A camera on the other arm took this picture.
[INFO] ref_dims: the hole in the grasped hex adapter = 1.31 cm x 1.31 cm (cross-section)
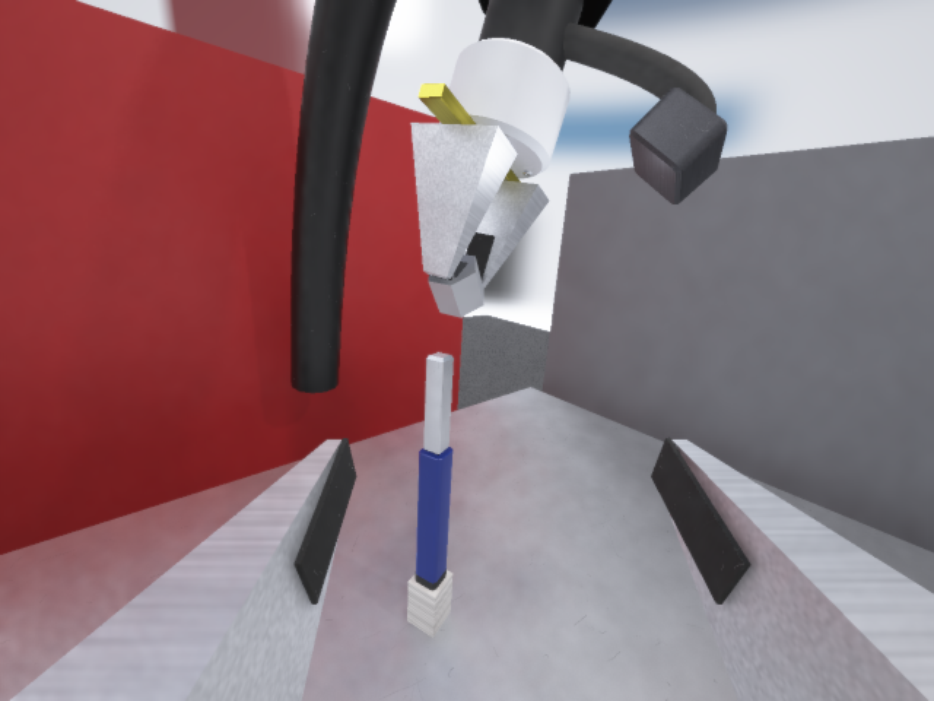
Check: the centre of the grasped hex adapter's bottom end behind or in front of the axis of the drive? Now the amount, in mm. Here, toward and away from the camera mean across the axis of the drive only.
Unclear from this view: probably between 14 mm in front and 1 mm in front. I'd look again from closer, or from another side.
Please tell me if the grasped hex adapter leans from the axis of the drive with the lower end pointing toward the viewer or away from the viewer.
Away
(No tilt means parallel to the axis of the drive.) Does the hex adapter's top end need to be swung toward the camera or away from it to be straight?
The top end needs to be swung away from the camera.
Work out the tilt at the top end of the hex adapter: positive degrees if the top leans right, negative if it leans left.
-17°
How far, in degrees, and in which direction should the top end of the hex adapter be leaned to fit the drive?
17° to the right
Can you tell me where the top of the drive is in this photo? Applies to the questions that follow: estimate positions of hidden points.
[440, 355]
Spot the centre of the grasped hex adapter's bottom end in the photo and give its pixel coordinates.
[462, 300]
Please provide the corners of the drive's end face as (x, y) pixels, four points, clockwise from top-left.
[428, 355], [438, 351], [452, 354], [442, 358]
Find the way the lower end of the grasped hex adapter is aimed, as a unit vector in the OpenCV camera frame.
[0.23, 0.66, 0.72]
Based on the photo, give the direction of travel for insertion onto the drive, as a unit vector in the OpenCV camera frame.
[-0.06, 0.96, 0.28]
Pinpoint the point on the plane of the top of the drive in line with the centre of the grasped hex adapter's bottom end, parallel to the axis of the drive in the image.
[458, 361]
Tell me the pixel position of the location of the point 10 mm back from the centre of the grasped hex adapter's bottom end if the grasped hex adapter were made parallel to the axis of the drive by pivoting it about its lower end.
[463, 283]
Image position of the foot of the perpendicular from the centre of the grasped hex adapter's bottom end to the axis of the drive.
[442, 296]
